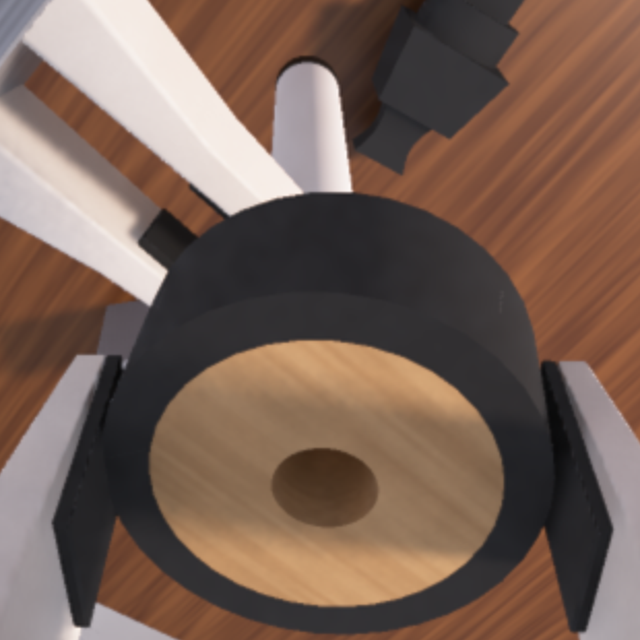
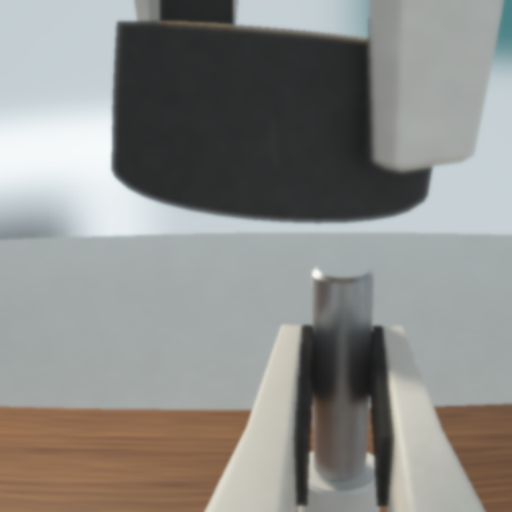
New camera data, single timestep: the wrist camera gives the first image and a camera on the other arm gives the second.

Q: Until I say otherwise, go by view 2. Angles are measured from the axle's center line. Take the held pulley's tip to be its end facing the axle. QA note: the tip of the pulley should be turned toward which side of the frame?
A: Right
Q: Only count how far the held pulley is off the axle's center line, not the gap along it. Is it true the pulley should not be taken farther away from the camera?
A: No
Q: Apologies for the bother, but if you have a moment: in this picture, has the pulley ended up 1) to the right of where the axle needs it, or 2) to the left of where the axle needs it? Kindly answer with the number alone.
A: 2
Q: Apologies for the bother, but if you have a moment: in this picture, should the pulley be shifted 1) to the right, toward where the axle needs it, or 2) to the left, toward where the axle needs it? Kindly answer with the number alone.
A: 1
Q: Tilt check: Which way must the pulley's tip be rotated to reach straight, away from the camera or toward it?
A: The tip must be rotated 2.7° toward the camera.
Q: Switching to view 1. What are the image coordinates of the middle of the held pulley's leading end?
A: [339, 366]
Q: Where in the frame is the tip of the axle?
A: [316, 379]
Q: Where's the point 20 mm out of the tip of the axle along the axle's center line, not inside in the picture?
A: [319, 480]
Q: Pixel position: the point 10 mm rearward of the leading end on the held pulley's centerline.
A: [332, 424]
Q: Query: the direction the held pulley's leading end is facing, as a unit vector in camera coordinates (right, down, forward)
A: [0.09, -0.58, 0.81]
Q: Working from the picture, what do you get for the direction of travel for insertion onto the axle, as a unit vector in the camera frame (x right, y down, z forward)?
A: [-0.02, -0.54, 0.84]
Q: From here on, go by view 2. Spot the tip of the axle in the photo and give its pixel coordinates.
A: [343, 268]
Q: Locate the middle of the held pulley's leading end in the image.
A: [269, 175]
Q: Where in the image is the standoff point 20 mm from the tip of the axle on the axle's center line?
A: [345, 133]
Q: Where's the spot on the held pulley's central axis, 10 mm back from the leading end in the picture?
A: [276, 101]
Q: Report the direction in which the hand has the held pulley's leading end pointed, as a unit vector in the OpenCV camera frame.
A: [-0.12, 0.89, 0.44]
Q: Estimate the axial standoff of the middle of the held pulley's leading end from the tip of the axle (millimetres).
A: 15.1
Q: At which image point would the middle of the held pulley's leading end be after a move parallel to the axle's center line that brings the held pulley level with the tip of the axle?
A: [272, 282]
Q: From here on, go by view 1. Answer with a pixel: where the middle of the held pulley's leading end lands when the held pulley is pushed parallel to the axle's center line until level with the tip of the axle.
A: [334, 298]
